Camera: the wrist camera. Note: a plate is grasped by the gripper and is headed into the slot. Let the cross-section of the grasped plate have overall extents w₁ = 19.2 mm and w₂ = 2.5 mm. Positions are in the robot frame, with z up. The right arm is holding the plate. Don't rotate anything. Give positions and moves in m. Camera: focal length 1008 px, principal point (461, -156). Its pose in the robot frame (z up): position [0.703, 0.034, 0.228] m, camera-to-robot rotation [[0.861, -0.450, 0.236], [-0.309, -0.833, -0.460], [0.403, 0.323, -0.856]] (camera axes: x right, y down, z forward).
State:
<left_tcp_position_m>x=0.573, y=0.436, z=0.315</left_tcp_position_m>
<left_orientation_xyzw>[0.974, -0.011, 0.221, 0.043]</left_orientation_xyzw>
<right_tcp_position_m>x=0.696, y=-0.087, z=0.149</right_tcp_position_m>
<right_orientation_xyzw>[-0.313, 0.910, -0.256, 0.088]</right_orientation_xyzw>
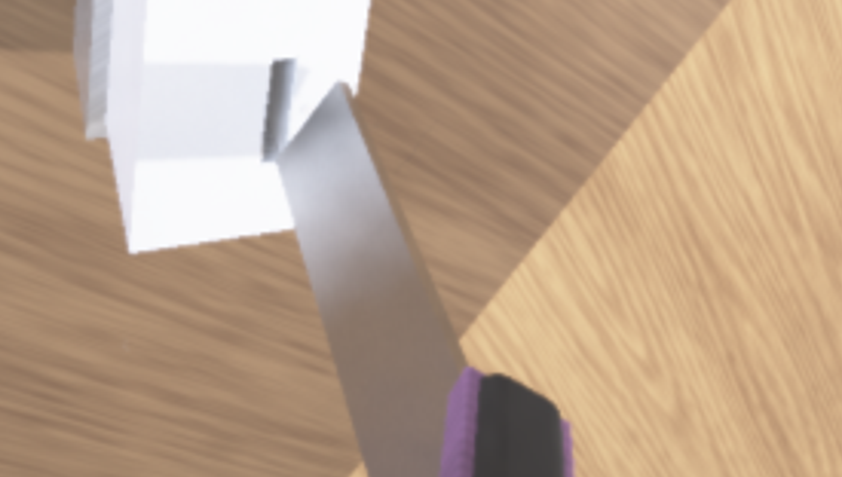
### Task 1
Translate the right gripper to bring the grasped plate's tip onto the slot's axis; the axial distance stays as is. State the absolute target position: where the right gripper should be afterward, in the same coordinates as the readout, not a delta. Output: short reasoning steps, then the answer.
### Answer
Now at x=0.696, y=-0.087, z=0.149
Move by x=-0.004, y=0.003, z=0.000
x: 0.696 - 0.004 = 0.692
y: -0.087 + 0.003 = -0.084
z: 0.149 + 0.000 = 0.149
So: x=0.692, y=-0.084, z=0.149
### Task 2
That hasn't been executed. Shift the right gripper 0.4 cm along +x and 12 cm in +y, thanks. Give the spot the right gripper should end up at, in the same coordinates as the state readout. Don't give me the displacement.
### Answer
x=0.700, y=0.033, z=0.149
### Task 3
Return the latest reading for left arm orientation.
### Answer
[0.974, -0.011, 0.221, 0.043]
